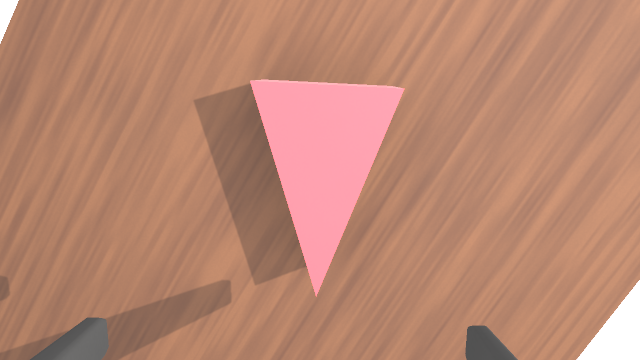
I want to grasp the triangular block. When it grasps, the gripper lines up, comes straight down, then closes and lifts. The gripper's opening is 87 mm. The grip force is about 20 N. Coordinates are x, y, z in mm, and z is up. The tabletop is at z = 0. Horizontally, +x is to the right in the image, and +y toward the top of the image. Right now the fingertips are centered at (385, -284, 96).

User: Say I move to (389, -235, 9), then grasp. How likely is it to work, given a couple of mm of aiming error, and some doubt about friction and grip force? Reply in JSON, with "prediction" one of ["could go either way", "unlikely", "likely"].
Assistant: {"prediction": "likely"}
